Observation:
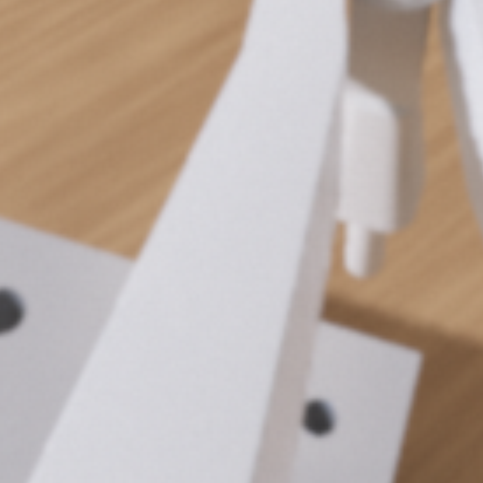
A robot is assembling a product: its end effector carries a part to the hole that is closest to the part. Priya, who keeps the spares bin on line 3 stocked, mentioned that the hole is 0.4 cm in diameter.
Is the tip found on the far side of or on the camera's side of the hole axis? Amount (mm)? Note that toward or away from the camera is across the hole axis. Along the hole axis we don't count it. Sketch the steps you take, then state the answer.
Tip at (364, 261), hole at (318, 417)
Gap along the axis ≈ 28.9 mm
Pushed straight in, it lands at (338, 395)
Its miss has a component of 25.9 px away from the camera
Scale that way ≈ 9.25 px/mm
Offset = 25.9 / 9.25 = 2.8 mm
Final answer: Far side, 2.8 mm
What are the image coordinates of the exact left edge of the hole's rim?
(300, 412)
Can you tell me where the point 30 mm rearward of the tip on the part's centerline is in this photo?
(384, 69)
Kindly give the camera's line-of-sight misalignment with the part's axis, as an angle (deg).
29°
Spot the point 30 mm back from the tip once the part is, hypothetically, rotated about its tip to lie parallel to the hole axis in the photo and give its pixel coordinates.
(402, 69)
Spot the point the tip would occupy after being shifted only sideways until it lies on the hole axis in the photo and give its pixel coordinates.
(342, 284)
